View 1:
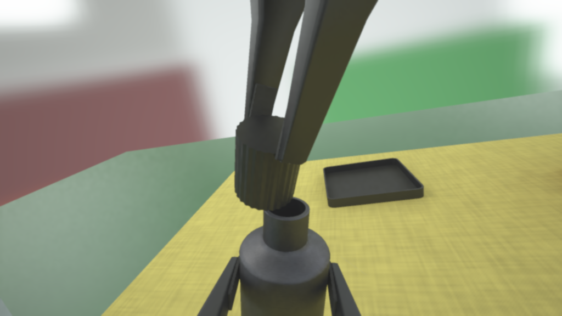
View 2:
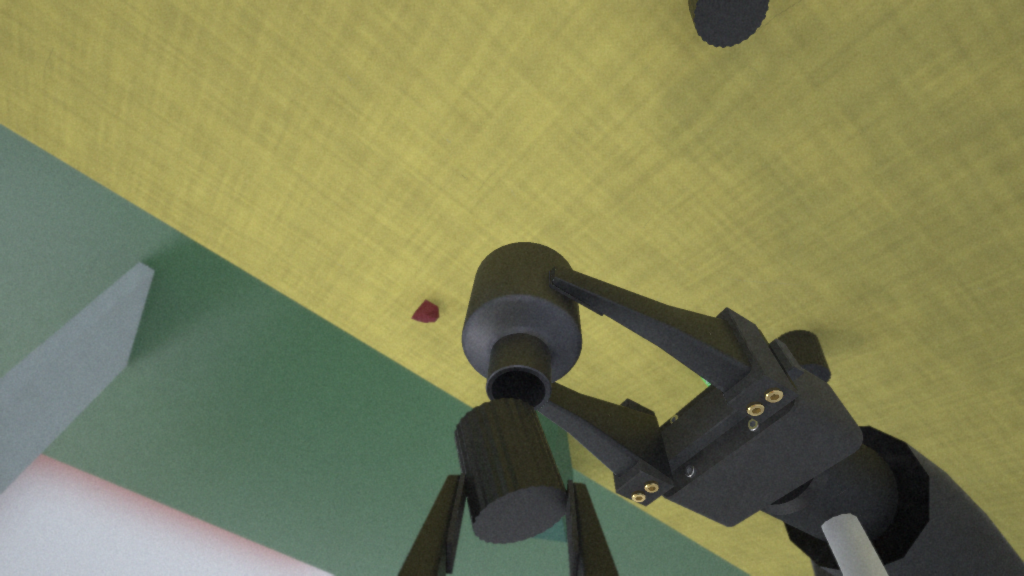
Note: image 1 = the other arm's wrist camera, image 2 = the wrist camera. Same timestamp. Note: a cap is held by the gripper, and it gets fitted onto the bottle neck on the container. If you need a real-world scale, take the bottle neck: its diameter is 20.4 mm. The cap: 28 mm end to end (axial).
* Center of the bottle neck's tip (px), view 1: (286, 206)
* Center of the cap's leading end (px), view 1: (264, 187)
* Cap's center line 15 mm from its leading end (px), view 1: (267, 160)
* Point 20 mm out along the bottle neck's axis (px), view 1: (288, 163)
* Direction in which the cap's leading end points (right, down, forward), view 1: [-0.12, 0.78, 0.61]
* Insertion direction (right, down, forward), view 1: [-0.03, 0.94, 0.34]
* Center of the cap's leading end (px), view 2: (496, 427)
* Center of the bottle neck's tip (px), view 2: (518, 391)
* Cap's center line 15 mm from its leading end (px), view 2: (508, 470)
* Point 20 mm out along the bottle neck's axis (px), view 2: (515, 443)
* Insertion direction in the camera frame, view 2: [0.06, -0.54, 0.84]
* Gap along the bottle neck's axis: 7.9 mm
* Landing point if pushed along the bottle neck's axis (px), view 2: (498, 407)
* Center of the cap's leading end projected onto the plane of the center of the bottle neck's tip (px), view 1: (264, 203)

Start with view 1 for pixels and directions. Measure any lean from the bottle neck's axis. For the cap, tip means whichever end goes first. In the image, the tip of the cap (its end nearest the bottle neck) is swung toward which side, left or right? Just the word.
left

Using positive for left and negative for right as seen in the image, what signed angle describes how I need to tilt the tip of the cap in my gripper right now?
-5°

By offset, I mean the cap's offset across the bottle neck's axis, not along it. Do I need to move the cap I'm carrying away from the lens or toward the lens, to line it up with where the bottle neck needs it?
I need to move it toward the lens.

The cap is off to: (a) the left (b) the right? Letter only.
a

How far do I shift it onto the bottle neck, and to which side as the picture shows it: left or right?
9.7 mm to the right

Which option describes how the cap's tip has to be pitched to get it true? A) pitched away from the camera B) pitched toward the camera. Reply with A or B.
B

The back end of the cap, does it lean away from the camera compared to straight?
No
